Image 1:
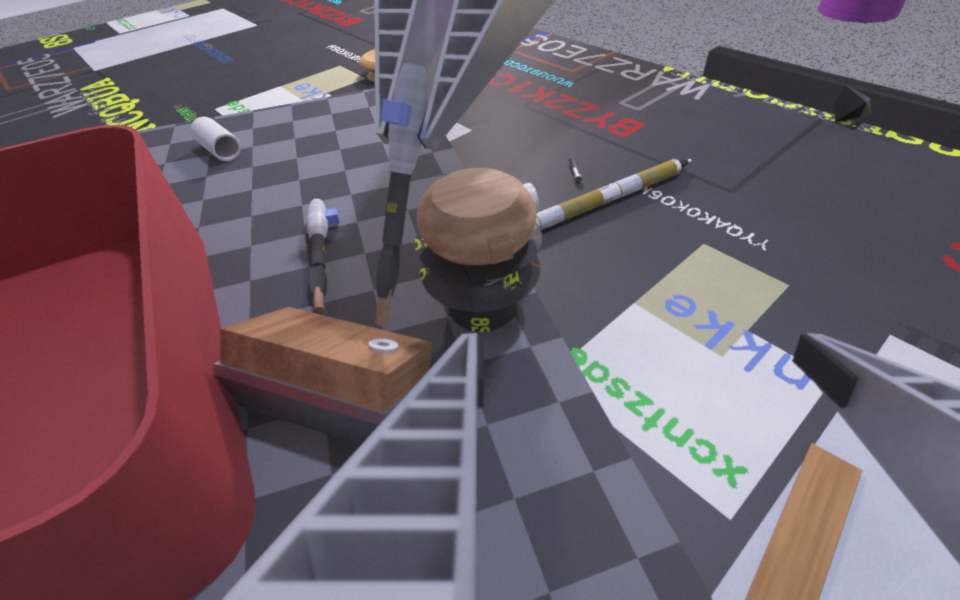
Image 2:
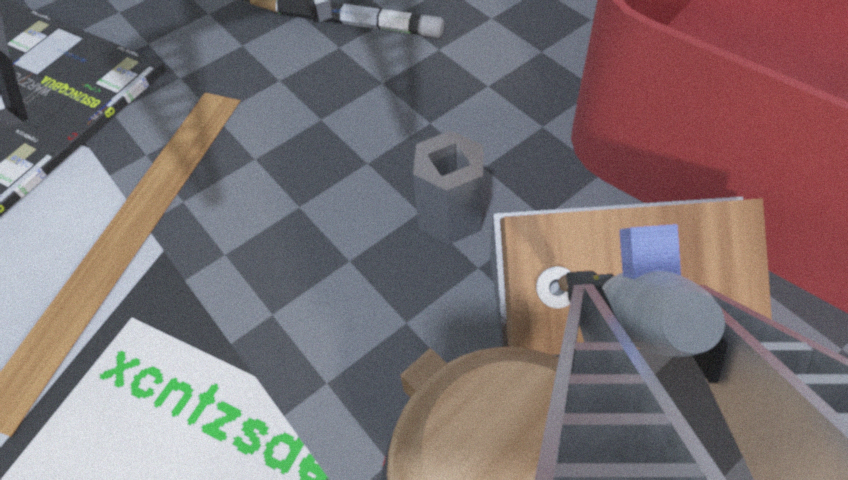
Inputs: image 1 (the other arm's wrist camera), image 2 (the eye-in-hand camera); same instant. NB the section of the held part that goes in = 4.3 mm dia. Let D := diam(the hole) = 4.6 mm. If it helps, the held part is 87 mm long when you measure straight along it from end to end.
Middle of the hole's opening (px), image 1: x=383, y=344
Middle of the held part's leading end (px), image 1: x=381, y=324
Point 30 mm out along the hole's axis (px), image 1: x=391, y=264
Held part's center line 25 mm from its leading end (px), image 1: x=390, y=256
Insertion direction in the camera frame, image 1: [-0.14, 0.96, 0.25]
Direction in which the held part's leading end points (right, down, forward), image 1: [-0.17, 0.95, 0.26]
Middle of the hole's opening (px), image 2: x=557, y=287
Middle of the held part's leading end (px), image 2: x=566, y=282
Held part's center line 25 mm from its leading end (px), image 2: x=586, y=289
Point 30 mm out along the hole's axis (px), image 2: x=584, y=295
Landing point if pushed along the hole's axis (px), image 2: x=560, y=281
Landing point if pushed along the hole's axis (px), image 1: x=379, y=344
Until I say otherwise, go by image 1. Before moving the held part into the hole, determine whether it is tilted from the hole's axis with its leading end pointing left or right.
Left
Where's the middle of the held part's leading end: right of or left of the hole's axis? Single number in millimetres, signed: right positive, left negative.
-1.4
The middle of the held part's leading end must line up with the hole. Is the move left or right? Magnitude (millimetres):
1.4 mm right
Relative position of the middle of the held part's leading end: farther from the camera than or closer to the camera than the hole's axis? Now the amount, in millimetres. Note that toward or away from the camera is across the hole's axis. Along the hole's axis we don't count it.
1.1 mm closer
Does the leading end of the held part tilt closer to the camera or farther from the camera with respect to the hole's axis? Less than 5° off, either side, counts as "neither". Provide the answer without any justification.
neither
